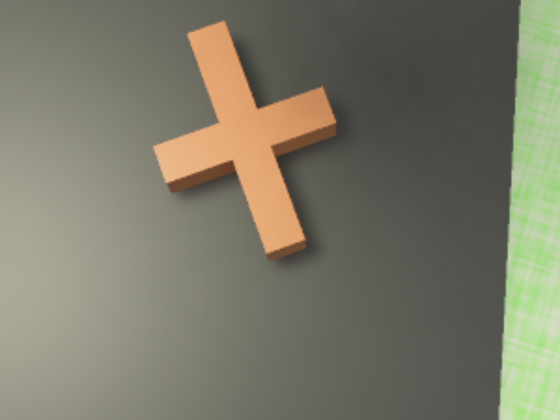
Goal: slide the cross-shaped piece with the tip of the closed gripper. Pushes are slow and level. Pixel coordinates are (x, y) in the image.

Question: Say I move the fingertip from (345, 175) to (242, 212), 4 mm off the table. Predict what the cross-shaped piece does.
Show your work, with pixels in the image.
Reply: In the image, it goes mostly left.
The center of mass is at (246, 140). Projected to the push's height, it's at (247, 144).
The push's line passes below the center of mass.
Pushing left, below the center of mass, turns it clockwise.
Answer: It slides, and turns clockwise by about 30° (seen from above).
